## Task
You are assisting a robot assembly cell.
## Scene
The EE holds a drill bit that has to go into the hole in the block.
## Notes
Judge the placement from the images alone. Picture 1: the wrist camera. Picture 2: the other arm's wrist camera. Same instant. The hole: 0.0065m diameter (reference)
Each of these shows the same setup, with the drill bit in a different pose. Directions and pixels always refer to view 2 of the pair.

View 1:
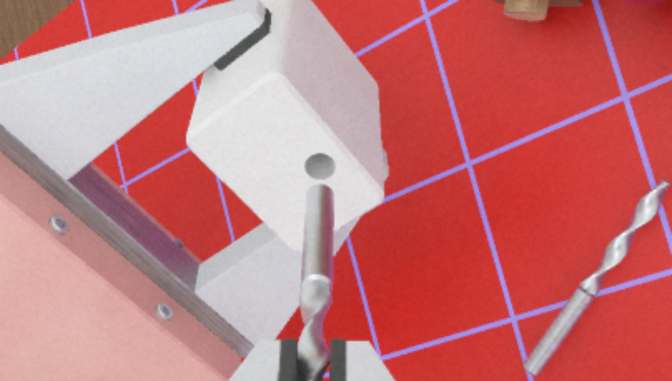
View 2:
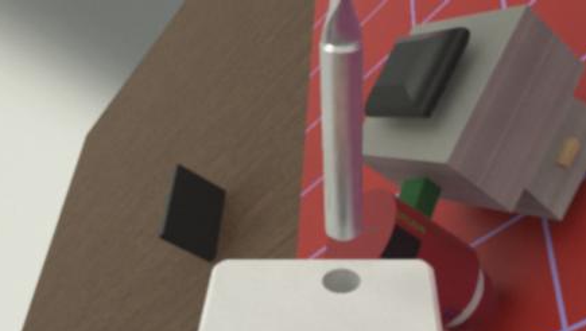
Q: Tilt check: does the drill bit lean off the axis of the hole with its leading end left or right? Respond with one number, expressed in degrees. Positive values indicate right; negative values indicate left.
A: 0

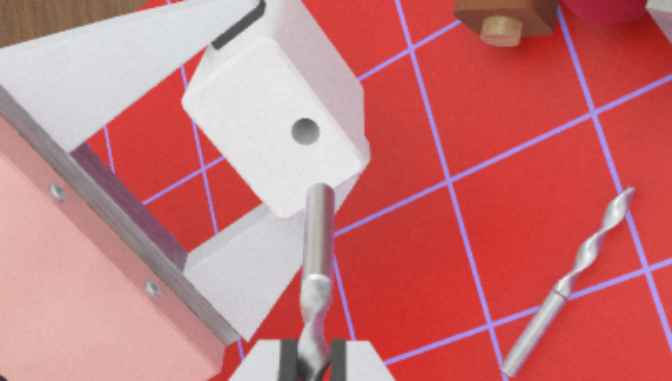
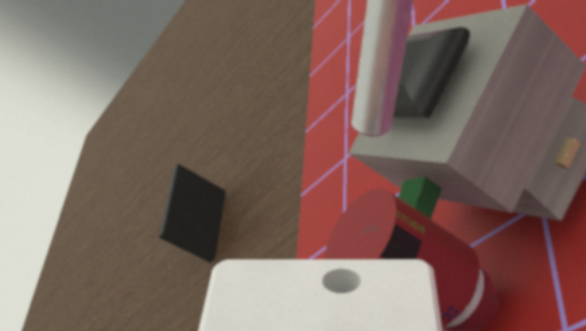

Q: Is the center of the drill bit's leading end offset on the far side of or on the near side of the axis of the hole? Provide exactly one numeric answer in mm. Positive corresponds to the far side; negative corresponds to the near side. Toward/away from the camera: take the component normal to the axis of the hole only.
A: +2.1

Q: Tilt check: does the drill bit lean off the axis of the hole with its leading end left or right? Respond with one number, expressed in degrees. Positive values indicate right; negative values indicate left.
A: -6

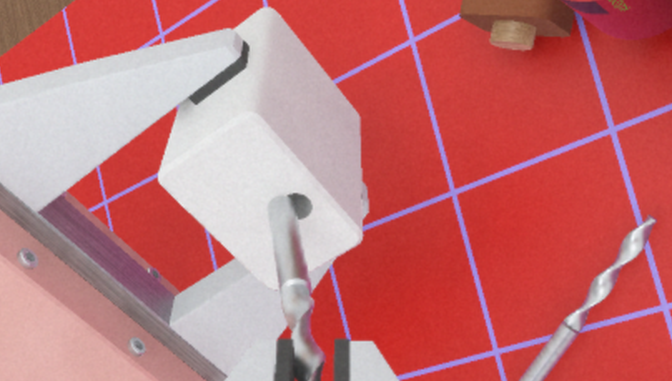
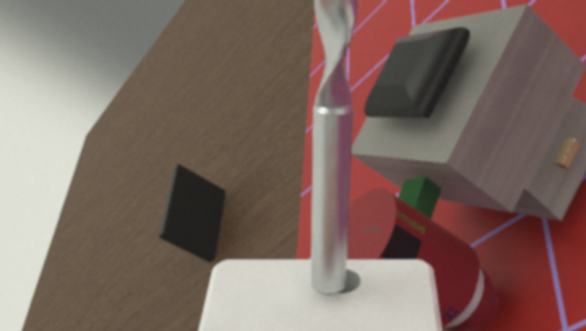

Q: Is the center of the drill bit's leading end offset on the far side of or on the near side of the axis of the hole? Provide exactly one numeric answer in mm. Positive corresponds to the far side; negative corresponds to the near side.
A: -2.2

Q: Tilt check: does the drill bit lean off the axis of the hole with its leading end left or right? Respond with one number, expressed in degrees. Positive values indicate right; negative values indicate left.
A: -3
